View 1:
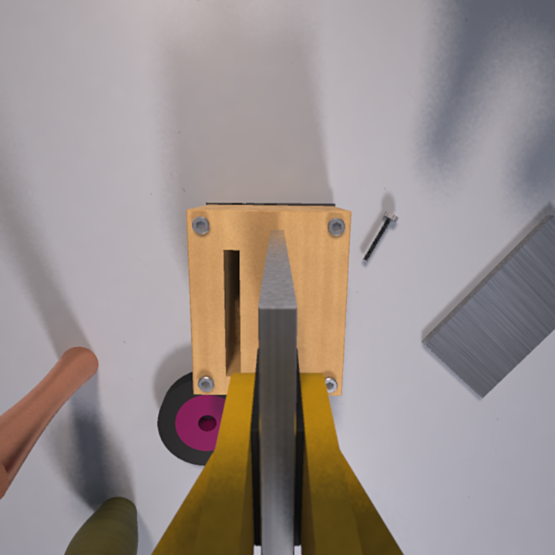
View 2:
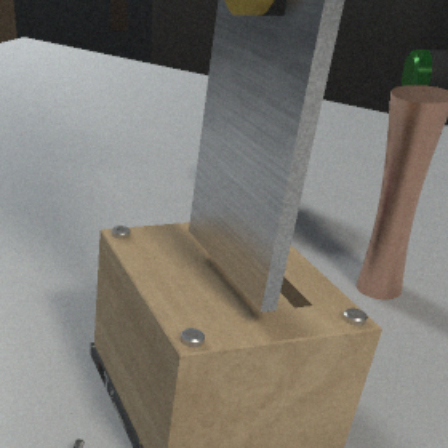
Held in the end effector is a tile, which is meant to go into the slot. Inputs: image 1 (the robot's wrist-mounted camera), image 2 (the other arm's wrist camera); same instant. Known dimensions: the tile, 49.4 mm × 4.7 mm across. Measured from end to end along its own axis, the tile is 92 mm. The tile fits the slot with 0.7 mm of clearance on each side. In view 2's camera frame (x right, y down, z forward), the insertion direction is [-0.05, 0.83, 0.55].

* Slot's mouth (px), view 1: (232, 315)
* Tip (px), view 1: (277, 297)
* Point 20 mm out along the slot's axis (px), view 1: (225, 334)
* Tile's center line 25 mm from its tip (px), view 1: (277, 320)
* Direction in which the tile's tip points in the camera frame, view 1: [0.00, -0.22, 0.98]
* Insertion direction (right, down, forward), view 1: [0.00, -0.22, 0.98]
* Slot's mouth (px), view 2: (263, 264)
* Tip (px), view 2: (228, 267)
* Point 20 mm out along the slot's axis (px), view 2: (275, 205)
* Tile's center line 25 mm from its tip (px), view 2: (241, 187)
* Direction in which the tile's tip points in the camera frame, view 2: [-0.05, 0.83, 0.55]
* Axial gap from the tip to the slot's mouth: 5.5 mm
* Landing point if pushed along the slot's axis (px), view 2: (225, 283)
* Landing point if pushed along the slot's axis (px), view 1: (277, 293)
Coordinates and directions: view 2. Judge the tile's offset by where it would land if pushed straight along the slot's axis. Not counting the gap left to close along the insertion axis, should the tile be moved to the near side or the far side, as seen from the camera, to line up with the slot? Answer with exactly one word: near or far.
far
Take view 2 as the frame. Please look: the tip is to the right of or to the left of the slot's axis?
Left
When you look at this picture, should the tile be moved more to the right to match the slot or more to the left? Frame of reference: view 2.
right
